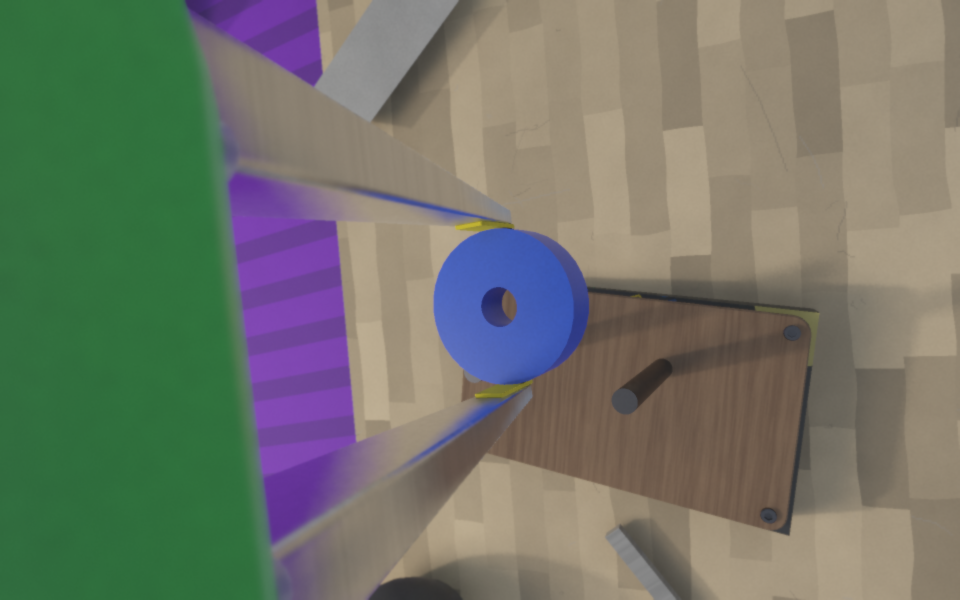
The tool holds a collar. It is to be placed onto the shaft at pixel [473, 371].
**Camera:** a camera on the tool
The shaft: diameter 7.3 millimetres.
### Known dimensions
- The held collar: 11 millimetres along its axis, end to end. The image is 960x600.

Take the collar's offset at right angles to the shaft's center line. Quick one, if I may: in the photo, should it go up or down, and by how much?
Down, 14 mm
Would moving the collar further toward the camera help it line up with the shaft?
No
